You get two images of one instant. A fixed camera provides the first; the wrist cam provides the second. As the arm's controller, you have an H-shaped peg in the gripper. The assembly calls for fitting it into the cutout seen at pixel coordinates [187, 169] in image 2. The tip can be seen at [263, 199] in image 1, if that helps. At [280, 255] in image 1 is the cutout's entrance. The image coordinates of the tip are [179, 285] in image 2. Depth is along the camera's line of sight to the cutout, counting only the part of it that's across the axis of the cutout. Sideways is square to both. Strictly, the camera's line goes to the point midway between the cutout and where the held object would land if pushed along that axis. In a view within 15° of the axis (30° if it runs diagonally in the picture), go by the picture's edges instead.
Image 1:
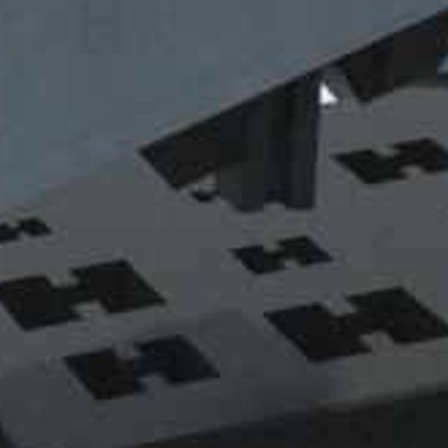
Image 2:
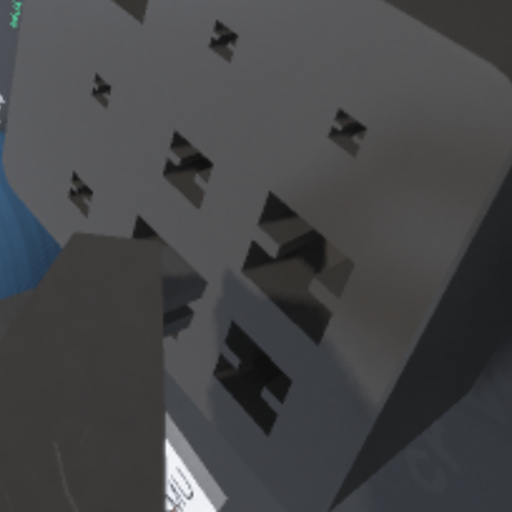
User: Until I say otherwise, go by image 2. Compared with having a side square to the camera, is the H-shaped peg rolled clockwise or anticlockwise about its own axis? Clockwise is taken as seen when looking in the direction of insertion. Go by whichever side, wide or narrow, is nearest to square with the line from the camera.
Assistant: anticlockwise

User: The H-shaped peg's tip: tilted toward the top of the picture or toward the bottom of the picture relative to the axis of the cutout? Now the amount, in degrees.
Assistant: down, 4°

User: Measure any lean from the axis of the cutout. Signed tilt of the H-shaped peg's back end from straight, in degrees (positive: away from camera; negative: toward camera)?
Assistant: -6°

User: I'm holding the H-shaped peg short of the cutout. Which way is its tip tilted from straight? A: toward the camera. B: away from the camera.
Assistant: B

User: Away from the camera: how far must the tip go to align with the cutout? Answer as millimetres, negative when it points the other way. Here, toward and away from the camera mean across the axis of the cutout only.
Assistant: +3.1
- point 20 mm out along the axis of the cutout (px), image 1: [266, 60]
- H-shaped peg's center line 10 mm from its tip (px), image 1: [269, 96]
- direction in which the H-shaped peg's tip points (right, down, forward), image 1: [-0.06, 0.98, 0.20]
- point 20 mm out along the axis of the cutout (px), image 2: [67, 212]
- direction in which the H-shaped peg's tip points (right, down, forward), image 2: [0.70, -0.07, 0.71]
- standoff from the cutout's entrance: 10.6 mm
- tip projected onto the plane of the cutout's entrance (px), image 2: [238, 257]
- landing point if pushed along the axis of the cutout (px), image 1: [271, 306]

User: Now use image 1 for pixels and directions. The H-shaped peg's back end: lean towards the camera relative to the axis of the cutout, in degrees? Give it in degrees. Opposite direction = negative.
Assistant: -2

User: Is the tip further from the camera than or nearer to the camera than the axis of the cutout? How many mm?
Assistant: nearer, 13.8 mm

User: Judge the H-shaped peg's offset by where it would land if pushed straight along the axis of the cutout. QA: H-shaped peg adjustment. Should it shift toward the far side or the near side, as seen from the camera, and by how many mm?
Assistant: Far side, 13.8 mm
